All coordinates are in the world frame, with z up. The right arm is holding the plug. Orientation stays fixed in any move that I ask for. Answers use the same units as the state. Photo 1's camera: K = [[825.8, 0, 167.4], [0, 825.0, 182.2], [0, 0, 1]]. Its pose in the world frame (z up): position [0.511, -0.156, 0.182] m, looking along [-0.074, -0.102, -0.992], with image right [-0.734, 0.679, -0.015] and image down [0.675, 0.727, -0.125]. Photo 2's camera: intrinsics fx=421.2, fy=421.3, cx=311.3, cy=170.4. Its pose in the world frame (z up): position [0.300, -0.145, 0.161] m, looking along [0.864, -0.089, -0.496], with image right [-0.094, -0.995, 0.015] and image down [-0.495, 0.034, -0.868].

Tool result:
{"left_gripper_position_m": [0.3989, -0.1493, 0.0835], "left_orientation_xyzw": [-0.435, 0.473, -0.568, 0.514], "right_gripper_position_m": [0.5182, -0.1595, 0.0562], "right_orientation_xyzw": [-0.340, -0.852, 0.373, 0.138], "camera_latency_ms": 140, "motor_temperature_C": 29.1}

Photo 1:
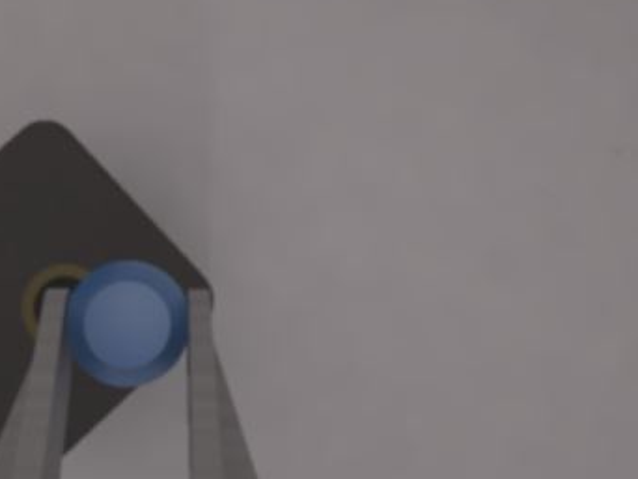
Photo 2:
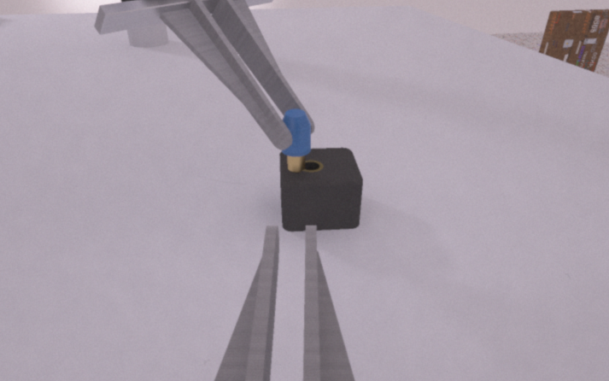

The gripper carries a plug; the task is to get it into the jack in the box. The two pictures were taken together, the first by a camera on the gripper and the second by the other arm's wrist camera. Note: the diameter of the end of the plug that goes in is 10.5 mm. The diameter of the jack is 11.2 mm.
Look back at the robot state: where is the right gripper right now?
[0.5182, -0.1595, 0.0562]
